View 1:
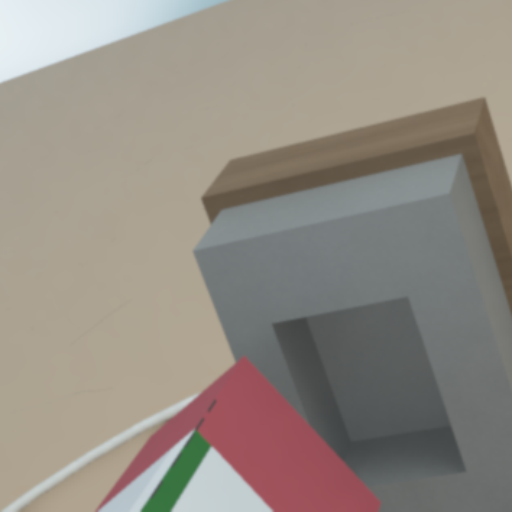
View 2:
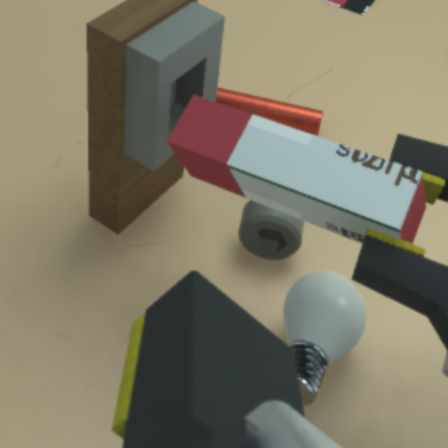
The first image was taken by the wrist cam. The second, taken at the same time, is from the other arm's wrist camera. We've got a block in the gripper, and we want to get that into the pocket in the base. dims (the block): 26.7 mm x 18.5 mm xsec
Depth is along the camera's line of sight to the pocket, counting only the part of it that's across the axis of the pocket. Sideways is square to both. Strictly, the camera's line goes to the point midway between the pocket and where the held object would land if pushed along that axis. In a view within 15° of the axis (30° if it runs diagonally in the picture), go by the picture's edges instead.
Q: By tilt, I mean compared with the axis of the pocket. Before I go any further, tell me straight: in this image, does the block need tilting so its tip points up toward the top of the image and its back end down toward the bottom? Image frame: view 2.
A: Yes
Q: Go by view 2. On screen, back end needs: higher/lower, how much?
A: Lower, 8°
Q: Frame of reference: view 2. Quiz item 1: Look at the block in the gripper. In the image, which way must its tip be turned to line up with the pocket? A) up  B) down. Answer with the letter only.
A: A
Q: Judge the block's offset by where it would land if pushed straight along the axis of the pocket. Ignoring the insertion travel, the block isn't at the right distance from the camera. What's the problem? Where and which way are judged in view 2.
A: It's too close to the camera.
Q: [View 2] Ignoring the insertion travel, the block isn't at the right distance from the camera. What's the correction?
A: Move it farther from the camera.
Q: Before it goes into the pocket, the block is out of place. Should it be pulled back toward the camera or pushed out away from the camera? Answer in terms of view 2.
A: Pushed out
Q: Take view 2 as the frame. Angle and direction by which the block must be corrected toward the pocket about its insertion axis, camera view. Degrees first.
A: 27° clockwise
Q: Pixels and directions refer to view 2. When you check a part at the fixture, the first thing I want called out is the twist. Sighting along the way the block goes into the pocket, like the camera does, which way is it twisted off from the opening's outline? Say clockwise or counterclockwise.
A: counterclockwise
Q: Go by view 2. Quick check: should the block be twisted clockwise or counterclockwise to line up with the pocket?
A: clockwise
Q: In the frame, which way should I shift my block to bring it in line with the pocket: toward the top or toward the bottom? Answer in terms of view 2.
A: top
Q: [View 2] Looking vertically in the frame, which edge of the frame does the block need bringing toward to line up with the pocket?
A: The top edge
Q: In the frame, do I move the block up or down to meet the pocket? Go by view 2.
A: up
